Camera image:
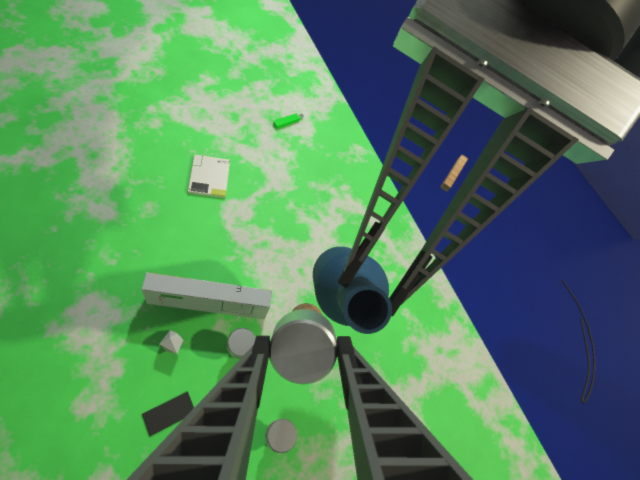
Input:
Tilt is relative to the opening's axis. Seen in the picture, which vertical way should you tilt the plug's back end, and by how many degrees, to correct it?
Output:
Up, 7°
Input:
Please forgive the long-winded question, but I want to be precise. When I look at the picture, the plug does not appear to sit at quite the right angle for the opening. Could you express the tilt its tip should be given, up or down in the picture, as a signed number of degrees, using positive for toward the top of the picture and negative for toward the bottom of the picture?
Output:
-7°
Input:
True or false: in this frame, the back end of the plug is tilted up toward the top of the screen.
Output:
False
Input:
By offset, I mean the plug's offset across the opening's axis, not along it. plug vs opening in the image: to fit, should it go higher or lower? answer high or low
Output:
high
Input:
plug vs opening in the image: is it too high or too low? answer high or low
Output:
low
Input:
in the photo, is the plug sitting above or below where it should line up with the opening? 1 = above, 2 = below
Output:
2
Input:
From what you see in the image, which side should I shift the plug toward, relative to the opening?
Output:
The right
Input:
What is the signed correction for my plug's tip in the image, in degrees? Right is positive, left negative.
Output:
-2°
